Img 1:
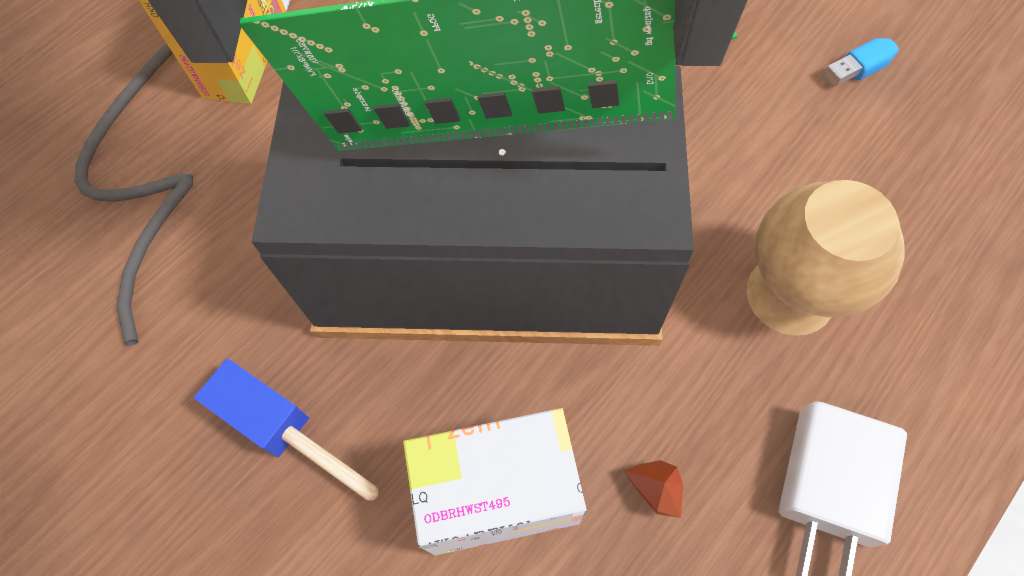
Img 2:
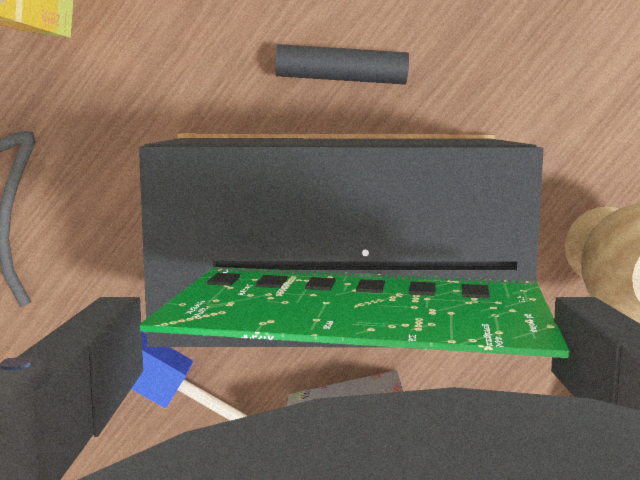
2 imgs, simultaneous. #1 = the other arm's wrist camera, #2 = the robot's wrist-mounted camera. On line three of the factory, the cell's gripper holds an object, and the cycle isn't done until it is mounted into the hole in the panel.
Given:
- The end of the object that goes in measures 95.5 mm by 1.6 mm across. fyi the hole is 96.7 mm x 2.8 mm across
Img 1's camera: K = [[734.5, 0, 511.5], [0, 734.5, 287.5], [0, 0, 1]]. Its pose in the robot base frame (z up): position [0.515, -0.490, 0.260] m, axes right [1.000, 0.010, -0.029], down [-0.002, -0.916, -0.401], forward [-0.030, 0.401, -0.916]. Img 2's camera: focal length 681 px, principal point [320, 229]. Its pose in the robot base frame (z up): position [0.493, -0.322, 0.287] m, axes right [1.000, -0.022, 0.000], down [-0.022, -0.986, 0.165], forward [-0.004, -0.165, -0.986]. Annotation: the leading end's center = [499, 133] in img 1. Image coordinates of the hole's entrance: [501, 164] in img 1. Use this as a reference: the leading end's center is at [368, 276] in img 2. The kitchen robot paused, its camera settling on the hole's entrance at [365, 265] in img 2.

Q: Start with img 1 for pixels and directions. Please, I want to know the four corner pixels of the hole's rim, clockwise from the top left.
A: [345, 158], [661, 162], [661, 170], [343, 166]
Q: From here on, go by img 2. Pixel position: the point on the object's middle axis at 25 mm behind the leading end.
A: [357, 301]
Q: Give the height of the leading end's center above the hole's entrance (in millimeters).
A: 15
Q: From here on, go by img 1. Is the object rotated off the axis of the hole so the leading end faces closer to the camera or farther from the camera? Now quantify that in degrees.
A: 1 deg farther
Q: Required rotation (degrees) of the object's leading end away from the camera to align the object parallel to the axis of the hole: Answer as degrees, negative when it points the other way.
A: -1
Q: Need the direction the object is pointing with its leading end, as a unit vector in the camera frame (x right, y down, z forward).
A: [0.21, 0.36, 0.91]
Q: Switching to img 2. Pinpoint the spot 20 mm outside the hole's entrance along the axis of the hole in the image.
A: [369, 280]
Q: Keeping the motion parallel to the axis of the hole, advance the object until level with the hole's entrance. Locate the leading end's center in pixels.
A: [365, 264]
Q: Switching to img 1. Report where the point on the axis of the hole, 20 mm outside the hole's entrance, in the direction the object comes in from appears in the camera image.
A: [498, 123]
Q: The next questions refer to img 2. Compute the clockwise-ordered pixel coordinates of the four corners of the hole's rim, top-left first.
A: [217, 261], [513, 261], [512, 270], [217, 269]
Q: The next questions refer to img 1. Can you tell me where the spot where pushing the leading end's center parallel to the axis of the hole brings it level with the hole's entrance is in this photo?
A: [501, 164]
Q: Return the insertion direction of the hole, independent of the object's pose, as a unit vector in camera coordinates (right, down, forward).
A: [0.03, 0.40, 0.92]
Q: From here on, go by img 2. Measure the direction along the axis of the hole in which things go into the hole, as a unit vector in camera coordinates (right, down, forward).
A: [0.00, -0.17, 0.99]
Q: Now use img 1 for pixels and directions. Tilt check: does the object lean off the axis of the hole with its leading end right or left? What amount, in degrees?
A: 10 deg right
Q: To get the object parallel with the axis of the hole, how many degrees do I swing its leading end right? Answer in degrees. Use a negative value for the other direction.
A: -10
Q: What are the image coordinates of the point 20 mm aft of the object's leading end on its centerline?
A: [481, 89]
